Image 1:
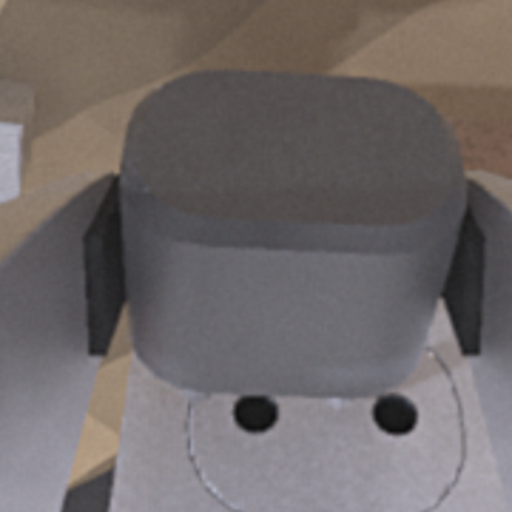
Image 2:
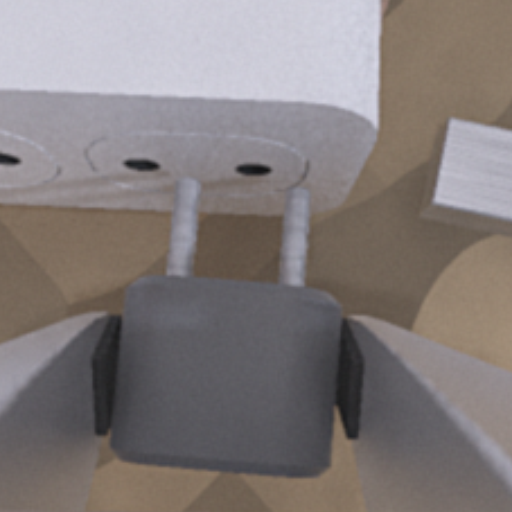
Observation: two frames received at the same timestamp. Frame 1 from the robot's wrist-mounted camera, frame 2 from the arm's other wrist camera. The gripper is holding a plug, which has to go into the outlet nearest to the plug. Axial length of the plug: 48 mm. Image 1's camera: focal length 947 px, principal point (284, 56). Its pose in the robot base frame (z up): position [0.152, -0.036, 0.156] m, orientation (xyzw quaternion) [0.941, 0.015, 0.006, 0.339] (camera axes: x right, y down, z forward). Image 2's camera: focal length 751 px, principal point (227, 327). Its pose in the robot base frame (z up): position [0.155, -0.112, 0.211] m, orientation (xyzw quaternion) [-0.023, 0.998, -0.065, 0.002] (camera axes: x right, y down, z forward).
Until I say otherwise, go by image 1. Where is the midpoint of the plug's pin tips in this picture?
(267, 393)
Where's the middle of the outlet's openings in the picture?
(325, 413)
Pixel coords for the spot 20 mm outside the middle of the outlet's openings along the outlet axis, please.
(335, 326)
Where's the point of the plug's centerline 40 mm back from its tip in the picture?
(290, 193)
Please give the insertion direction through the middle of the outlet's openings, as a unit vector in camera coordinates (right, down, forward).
[-0.03, 0.77, 0.64]
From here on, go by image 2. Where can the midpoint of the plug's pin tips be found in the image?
(243, 185)
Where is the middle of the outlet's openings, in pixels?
(197, 167)
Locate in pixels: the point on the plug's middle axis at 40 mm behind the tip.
(223, 418)
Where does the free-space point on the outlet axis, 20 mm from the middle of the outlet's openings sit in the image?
(191, 283)
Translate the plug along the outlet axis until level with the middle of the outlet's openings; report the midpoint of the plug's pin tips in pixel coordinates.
(244, 172)
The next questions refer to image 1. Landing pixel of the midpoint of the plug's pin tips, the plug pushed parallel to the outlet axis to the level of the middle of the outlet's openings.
(267, 401)
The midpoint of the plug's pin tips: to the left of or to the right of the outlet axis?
Left
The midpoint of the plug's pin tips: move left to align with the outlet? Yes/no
No
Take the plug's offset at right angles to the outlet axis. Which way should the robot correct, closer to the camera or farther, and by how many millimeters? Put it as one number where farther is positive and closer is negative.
-1 mm
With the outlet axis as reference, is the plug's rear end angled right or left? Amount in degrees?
Right, 2°
